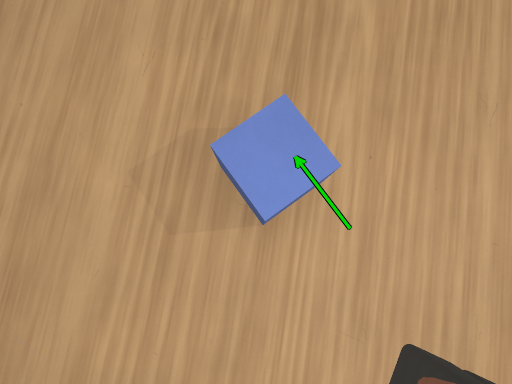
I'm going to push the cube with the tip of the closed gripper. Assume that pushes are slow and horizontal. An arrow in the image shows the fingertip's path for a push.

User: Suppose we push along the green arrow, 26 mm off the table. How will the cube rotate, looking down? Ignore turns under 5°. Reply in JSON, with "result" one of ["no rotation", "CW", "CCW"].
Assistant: {"result": "CCW"}
